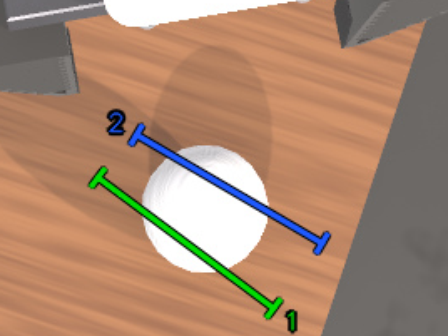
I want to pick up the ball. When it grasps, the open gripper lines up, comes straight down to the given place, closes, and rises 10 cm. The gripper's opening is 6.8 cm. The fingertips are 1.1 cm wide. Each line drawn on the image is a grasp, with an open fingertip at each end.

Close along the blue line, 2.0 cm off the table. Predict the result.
It's held firmly, and lifts cleanly.
